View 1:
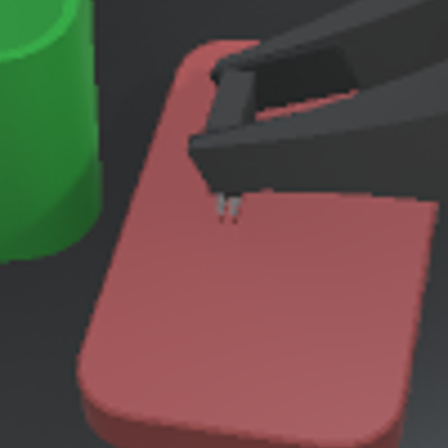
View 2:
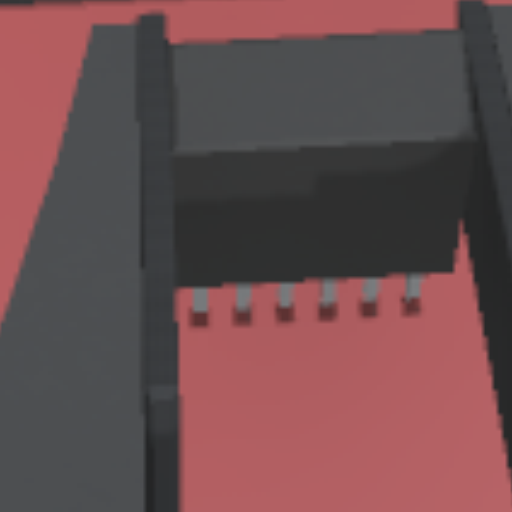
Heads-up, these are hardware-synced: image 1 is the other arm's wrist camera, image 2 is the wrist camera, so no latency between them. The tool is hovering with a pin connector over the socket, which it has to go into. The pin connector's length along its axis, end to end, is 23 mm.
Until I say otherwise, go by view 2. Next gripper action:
It's lined up and straight, so guide it straight in.
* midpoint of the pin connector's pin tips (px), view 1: (234, 189)
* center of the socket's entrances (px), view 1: (235, 195)
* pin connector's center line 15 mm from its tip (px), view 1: (231, 132)
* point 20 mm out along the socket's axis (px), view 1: (231, 119)
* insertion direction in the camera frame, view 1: [-0.04, 0.74, 0.67]
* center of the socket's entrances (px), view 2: (304, 289)
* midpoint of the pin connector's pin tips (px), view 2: (305, 276)
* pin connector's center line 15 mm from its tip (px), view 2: (315, 160)
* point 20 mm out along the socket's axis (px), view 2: (317, 133)
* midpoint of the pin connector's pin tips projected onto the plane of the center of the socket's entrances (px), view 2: (304, 287)
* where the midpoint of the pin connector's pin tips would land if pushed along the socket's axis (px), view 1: (234, 195)
